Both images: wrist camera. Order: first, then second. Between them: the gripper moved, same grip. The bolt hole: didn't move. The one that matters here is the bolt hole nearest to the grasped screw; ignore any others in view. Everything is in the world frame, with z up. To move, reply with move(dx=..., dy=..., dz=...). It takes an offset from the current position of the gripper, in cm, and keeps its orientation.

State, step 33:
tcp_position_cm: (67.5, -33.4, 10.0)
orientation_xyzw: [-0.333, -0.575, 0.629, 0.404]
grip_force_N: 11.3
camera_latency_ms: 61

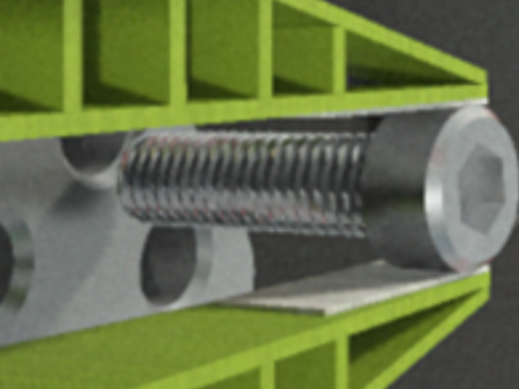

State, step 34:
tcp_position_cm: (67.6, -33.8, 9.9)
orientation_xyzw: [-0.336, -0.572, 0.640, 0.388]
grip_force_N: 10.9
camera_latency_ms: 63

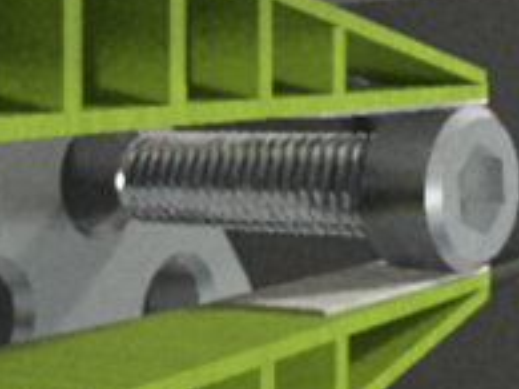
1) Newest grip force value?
10.9 N
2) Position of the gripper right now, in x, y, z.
(67.6, -33.8, 9.9)
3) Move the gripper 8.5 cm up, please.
move(dx=0.0, dy=0.0, dz=8.5)
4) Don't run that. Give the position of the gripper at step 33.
(67.5, -33.4, 10.0)
